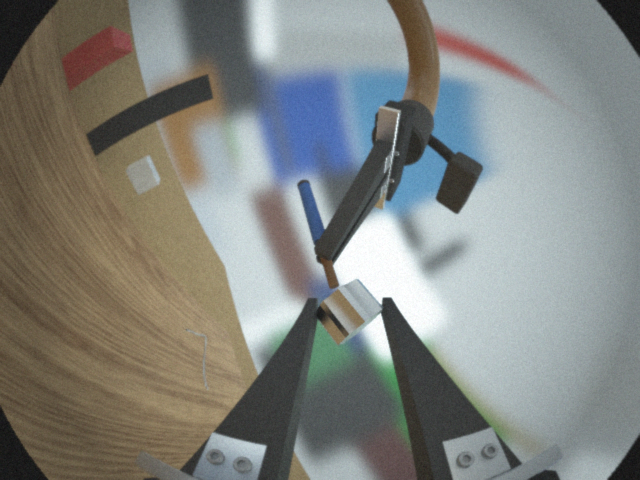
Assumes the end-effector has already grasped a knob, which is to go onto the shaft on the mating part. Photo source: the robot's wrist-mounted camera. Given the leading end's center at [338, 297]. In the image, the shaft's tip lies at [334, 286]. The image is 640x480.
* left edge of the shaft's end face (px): [329, 288]
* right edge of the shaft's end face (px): [339, 285]
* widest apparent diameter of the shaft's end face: 11 px
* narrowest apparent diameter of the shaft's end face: 4 px
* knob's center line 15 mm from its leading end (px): [353, 316]
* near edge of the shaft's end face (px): [333, 284]
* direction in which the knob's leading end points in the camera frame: [-0.59, -0.68, 0.43]
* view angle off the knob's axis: 76°
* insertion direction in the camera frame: [-0.26, -0.82, 0.51]
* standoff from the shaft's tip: 9.3 mm
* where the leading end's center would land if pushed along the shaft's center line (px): [334, 284]
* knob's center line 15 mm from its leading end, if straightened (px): [345, 320]
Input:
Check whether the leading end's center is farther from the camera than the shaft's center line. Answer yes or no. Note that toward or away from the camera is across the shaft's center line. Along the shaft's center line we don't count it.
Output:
no
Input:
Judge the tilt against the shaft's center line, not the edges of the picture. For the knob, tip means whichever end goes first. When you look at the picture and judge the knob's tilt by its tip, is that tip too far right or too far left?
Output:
The tip is too far left.
